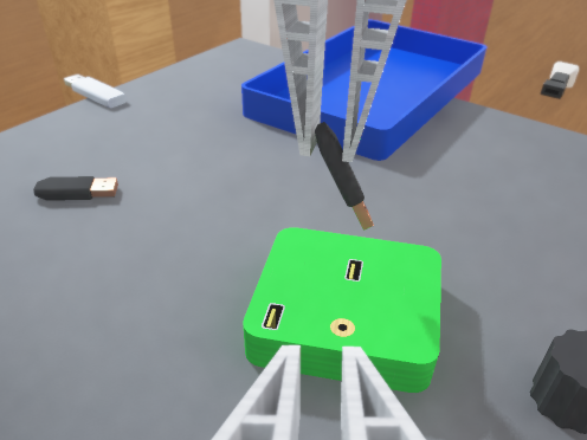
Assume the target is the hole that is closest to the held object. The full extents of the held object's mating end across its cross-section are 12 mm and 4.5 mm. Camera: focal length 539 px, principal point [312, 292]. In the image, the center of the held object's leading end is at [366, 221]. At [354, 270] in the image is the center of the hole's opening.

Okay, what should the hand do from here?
Tilt the held object's tail end 28.6° to the right, pivoting on its tip. Turn it 18.0° clockwise, as seen from its tail end. Move the held object 2.4 mm to the left and 1.2 mm further from the camera. Then slide it straight in.
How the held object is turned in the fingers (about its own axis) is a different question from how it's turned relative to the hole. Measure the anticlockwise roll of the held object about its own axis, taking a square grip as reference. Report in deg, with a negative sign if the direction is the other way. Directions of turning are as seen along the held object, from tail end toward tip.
19.3
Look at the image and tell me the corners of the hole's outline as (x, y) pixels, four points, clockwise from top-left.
[350, 259], [362, 261], [358, 280], [346, 278]
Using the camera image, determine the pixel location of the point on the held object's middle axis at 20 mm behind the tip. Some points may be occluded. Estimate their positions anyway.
[345, 178]
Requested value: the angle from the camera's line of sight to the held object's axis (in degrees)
60.5
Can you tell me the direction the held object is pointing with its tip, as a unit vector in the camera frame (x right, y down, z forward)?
[0.44, 0.71, 0.55]
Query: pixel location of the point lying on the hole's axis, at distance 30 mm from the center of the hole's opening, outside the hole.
[361, 211]
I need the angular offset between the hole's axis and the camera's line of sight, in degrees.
49.9
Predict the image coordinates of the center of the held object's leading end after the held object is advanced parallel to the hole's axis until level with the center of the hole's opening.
[359, 272]
